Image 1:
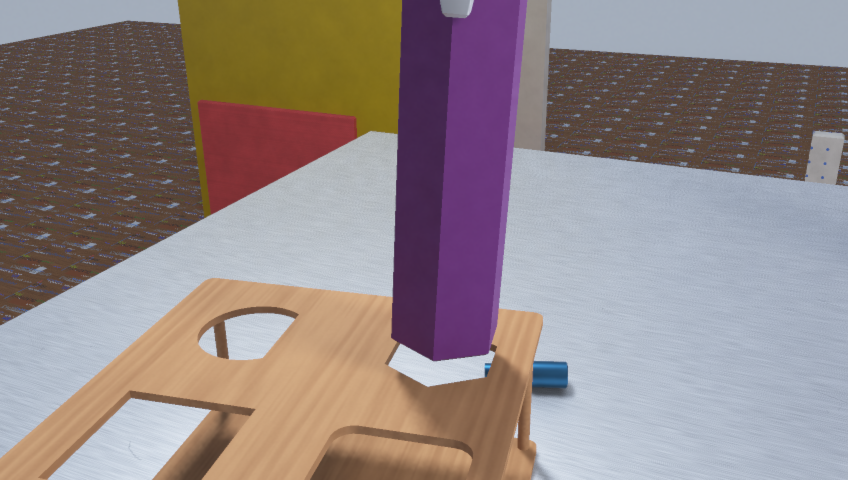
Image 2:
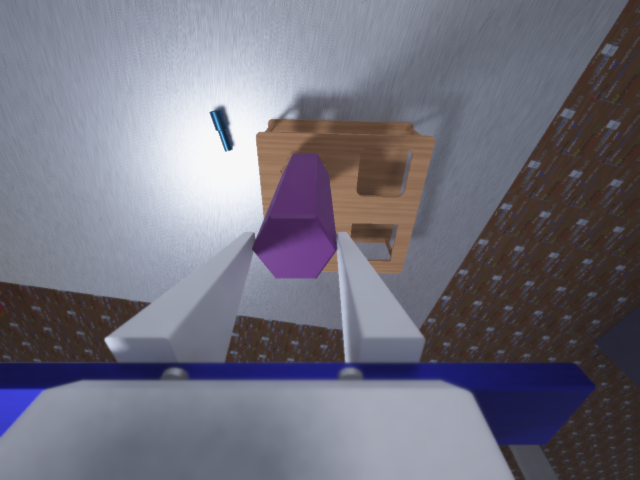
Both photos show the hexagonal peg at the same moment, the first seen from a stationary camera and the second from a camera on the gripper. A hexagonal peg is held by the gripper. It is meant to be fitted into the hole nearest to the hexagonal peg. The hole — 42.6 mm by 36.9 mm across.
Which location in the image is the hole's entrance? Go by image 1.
[441, 354]
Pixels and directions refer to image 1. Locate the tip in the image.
[444, 334]
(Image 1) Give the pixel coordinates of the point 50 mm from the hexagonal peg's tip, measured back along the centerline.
[453, 203]
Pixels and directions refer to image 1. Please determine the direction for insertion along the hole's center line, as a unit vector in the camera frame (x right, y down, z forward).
[0.01, 0.92, 0.39]
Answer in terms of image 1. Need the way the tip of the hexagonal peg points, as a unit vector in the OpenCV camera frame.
[-0.04, 0.91, 0.41]
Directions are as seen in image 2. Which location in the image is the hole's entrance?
[304, 171]
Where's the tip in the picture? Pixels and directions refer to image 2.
[305, 173]
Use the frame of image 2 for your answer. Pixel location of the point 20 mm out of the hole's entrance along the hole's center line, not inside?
[303, 179]
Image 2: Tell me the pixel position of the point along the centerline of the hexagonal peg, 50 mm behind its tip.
[302, 194]
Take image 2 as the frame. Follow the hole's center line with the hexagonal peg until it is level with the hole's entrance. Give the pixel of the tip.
[306, 170]
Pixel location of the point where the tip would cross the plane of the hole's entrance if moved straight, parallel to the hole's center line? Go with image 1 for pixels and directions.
[444, 357]
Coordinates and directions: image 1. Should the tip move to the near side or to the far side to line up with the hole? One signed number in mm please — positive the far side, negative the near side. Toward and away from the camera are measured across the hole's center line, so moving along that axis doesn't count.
2
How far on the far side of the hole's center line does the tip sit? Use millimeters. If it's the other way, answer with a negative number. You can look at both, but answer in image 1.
-2
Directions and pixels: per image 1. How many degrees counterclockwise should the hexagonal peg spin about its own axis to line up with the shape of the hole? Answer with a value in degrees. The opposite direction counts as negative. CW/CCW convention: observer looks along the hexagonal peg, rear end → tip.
-1
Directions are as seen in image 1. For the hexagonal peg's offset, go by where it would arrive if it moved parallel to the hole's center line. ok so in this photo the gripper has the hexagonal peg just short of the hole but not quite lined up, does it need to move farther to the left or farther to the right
farther to the left
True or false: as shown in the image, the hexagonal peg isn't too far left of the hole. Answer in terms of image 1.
True
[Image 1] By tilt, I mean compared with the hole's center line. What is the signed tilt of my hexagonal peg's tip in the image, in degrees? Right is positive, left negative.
-3°
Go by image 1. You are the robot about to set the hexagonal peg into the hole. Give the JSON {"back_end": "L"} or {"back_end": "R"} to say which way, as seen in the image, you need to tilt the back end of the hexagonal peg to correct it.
{"back_end": "L"}
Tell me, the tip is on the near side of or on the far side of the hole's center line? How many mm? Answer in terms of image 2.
near side, 2 mm
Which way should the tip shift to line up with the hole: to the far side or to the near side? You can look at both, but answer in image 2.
far side
